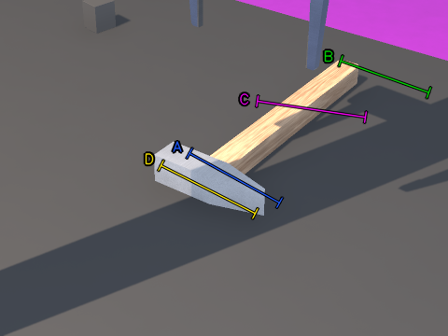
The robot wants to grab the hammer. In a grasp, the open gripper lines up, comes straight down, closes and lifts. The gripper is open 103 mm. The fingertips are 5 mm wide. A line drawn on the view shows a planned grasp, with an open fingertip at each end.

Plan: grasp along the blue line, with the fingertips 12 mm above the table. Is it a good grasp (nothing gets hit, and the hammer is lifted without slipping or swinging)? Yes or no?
Yes
